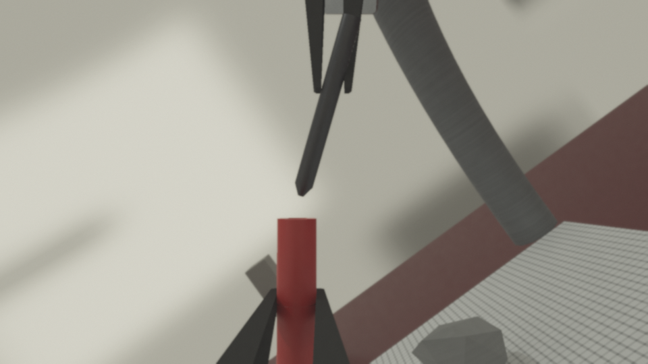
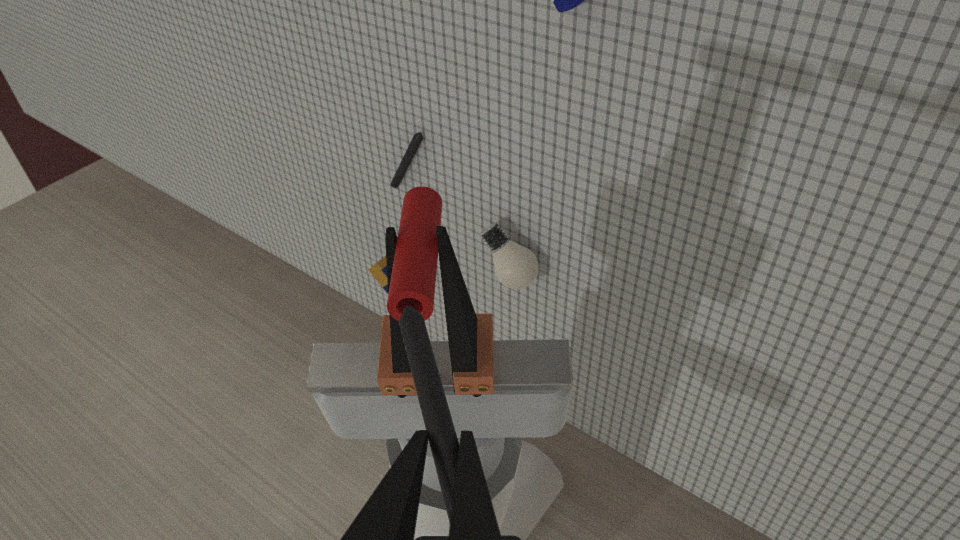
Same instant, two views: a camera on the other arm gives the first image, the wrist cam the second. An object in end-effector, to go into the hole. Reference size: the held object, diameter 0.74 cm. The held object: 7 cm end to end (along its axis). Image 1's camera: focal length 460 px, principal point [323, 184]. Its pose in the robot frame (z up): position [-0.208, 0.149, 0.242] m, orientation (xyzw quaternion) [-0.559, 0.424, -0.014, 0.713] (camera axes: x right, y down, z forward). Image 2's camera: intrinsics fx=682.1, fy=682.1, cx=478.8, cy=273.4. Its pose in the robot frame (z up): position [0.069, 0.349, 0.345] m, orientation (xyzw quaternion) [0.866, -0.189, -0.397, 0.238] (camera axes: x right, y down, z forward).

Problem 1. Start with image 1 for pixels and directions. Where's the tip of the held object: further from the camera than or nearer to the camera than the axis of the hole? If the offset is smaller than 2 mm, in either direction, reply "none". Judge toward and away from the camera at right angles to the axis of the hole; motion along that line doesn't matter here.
further

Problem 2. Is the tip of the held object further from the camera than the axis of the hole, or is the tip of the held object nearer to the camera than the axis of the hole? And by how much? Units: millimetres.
8.2 mm further

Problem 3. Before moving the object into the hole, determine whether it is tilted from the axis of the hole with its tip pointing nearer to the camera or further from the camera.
further

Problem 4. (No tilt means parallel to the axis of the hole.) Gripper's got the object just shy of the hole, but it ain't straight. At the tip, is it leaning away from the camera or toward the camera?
Away

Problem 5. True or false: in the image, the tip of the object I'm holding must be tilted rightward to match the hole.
True

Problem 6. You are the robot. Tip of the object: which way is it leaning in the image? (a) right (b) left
b
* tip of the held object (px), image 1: [300, 195]
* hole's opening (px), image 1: [296, 218]
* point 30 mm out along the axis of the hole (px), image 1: [296, 138]
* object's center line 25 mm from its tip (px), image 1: [318, 134]
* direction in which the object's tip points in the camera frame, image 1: [-0.28, 0.95, 0.13]
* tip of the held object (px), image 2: [408, 308]
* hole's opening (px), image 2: [410, 307]
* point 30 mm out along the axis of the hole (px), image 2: [400, 382]
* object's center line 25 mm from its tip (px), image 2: [426, 378]
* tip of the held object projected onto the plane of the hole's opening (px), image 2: [410, 288]
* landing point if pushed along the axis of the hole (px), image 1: [300, 217]
